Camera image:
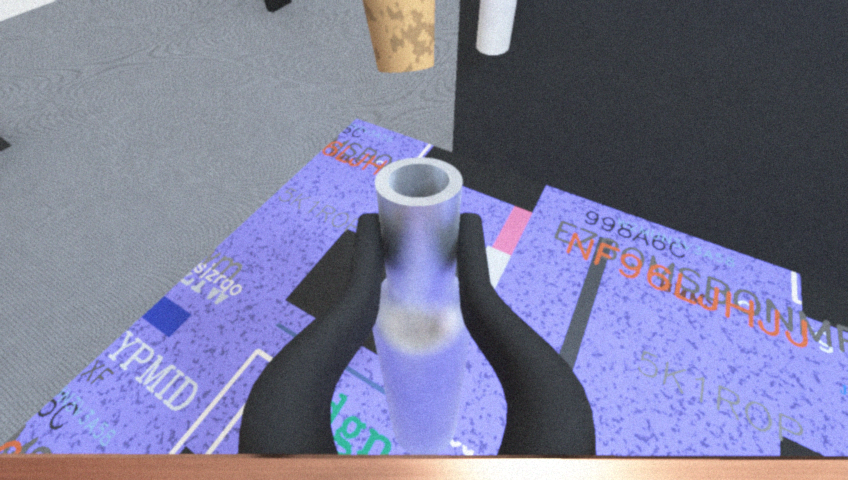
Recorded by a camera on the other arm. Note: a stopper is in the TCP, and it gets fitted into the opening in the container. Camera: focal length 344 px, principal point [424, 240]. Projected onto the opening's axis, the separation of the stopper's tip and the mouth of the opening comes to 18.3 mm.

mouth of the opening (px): [418, 179]
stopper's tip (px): [405, 67]
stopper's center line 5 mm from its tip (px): [402, 31]
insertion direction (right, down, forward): [0.01, 0.73, 0.68]
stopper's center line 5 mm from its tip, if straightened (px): [404, 31]
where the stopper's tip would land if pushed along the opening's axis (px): [410, 167]

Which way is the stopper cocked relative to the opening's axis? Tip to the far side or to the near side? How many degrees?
9° to the near side

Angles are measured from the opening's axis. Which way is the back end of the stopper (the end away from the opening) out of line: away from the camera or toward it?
Away from the camera

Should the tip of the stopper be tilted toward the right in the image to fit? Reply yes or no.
no

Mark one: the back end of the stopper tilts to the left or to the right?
left

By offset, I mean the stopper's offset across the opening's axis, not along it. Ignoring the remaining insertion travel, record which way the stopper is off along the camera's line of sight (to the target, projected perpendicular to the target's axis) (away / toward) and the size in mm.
Away, 4.4 mm

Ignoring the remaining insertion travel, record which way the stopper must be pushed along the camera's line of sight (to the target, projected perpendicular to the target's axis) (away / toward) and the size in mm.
Toward, 4.4 mm

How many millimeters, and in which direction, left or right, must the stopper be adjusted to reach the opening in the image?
1.6 mm, right

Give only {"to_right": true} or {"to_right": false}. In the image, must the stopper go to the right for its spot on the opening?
{"to_right": true}
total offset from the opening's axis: 4.7 mm
